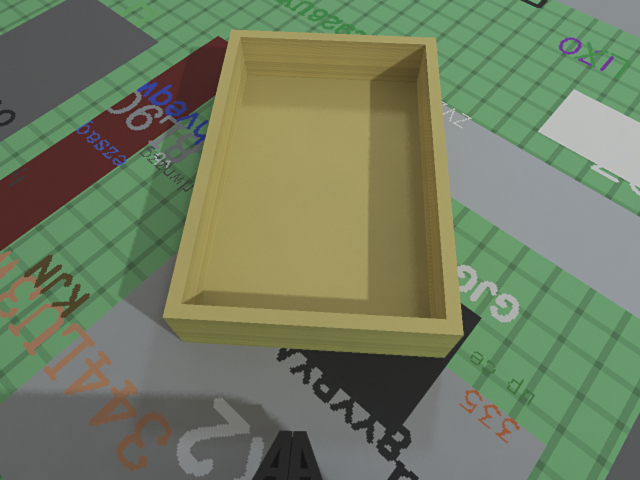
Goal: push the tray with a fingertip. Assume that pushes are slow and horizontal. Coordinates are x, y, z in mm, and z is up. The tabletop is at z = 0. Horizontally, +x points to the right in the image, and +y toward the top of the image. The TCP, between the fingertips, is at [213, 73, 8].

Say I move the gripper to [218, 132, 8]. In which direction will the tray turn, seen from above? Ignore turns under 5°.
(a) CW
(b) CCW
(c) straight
c

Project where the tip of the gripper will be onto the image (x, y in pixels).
[316, 246]
